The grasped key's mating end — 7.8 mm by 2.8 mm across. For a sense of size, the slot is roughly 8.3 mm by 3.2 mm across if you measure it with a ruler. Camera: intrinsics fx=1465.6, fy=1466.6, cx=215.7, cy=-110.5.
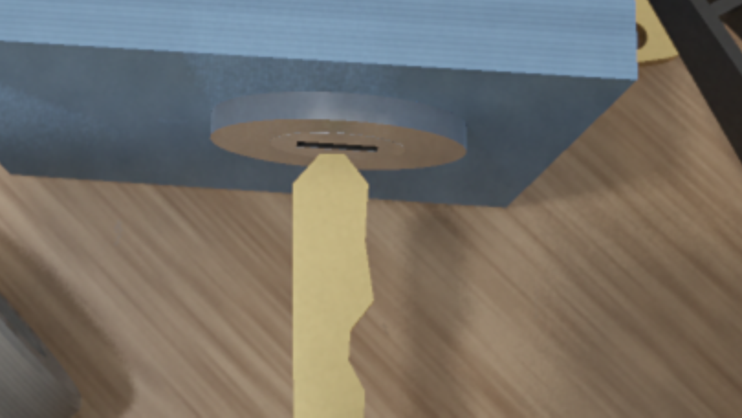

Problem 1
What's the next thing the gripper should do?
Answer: Swing the grasped key's rear end 3° to the left, pivoting on its tip. Turn it 2° clockwise, as seen from its rear end. Shift the grasped key 3 mm away from the viewer. Then slide it straight in.
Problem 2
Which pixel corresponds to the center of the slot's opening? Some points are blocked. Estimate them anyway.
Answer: (337, 146)
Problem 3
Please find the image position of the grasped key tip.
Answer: (332, 156)
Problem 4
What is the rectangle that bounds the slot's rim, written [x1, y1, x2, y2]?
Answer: [296, 140, 379, 151]
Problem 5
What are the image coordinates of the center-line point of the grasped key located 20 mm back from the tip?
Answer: (335, 367)
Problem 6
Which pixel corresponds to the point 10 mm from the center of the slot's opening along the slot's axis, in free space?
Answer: (332, 246)
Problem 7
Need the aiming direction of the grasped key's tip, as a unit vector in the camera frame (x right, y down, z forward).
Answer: [0.02, -0.93, 0.36]
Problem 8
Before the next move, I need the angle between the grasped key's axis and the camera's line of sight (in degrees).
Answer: 79°
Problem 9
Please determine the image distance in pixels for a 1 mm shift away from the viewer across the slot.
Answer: 1.9
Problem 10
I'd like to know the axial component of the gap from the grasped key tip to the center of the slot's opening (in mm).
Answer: 2 mm
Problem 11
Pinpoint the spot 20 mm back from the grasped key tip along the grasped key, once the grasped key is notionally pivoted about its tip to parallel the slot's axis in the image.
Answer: (323, 367)
